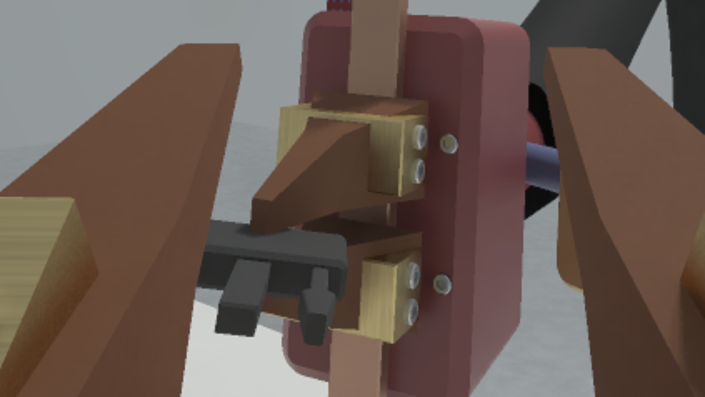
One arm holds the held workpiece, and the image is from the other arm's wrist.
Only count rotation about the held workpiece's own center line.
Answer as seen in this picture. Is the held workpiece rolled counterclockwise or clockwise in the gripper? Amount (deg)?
clockwise, 5°
